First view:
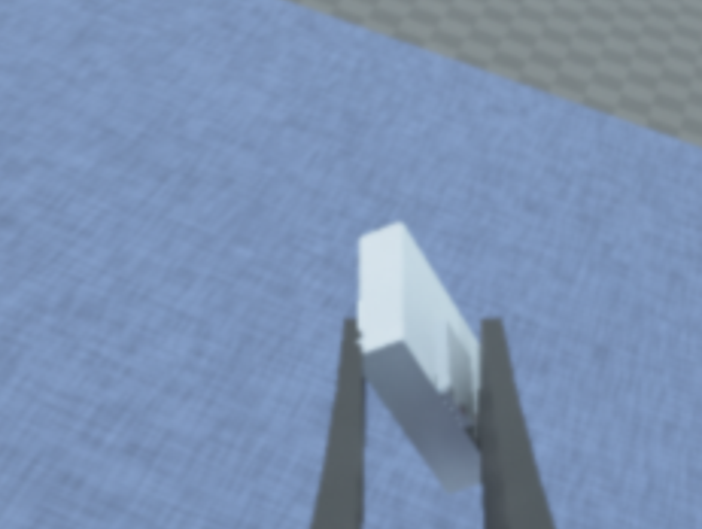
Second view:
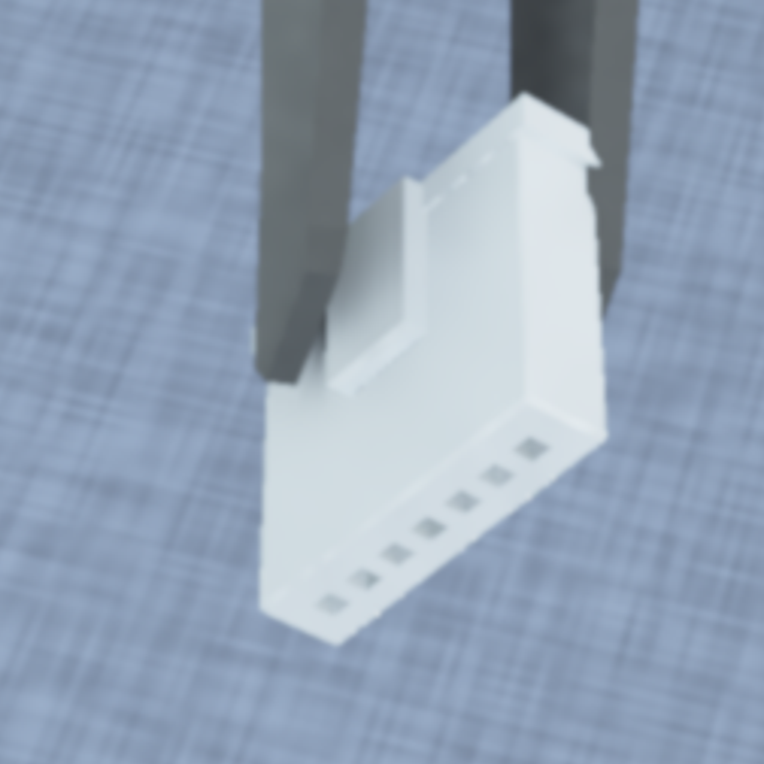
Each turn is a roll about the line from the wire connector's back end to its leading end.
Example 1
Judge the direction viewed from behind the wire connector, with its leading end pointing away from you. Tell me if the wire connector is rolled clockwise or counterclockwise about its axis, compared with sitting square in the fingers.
Counterclockwise
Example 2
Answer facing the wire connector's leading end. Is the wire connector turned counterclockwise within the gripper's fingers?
No
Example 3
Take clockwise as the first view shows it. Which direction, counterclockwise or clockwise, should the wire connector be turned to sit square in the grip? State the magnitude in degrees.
Clockwise, 26.2°
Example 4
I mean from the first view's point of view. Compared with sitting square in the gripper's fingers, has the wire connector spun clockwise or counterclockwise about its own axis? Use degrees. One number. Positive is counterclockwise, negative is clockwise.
26.2
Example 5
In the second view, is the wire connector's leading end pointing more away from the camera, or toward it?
Toward
